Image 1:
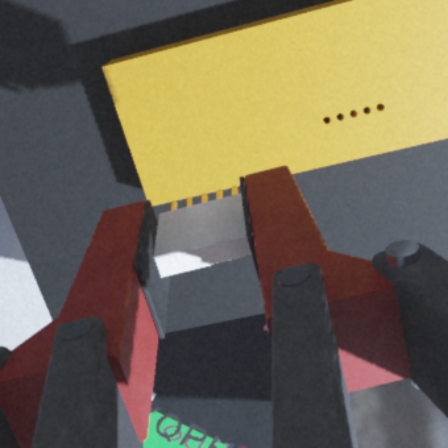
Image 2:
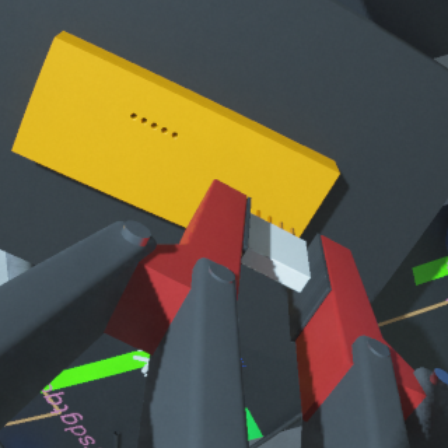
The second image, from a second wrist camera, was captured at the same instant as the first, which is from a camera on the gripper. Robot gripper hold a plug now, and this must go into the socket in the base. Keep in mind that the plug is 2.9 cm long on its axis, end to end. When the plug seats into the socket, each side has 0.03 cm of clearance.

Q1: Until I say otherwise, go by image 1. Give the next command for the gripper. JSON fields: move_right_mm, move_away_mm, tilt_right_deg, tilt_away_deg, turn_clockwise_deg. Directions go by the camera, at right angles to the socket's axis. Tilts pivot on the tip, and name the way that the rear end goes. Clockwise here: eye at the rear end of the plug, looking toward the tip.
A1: {"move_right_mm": 34.5, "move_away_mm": -12.6, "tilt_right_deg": -7, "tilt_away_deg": -1, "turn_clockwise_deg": -1}
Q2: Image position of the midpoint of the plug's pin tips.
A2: [204, 195]
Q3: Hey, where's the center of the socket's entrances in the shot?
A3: [353, 113]
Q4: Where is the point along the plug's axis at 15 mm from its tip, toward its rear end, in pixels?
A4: [204, 224]
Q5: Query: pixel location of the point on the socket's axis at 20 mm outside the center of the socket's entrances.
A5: [359, 136]
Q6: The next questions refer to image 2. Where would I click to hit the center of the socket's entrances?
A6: [154, 126]
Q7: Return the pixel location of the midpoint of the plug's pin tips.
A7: [269, 218]
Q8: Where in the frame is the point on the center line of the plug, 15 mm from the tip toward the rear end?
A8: [269, 242]
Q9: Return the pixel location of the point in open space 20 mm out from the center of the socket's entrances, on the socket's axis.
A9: [146, 150]
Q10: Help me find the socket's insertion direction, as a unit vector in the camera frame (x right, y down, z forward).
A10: [-0.14, -0.47, 0.87]
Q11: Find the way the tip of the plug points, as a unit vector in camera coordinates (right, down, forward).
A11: [-0.06, -0.38, 0.92]
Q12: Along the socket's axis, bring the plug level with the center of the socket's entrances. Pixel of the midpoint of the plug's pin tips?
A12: [262, 170]
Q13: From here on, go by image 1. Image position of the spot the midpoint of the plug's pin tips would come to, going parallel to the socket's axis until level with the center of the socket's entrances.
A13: [219, 152]
